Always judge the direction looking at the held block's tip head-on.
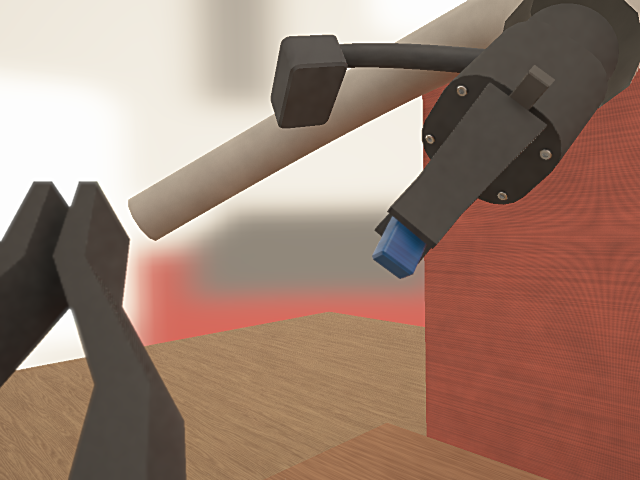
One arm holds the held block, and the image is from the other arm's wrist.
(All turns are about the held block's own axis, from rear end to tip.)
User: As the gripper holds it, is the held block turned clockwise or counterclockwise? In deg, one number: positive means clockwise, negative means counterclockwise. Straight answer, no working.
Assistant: 14.2
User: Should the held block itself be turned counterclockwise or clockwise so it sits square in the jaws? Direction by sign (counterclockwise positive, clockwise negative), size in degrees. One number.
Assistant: 14.2
